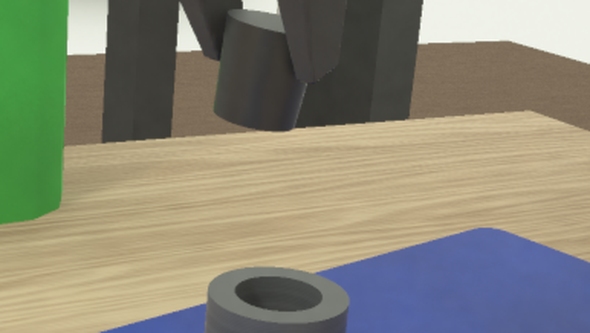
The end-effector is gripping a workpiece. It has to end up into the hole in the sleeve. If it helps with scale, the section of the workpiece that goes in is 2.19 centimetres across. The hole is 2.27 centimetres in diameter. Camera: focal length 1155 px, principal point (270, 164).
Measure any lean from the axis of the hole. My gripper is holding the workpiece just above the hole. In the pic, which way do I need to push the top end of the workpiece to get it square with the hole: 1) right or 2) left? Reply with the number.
2
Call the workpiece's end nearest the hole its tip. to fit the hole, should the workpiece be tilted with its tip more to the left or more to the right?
right
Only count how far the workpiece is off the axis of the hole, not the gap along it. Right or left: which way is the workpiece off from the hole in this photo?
It's off to the left.
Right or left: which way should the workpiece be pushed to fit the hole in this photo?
It should be pushed to the right.
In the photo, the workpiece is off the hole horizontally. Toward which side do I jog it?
The right side
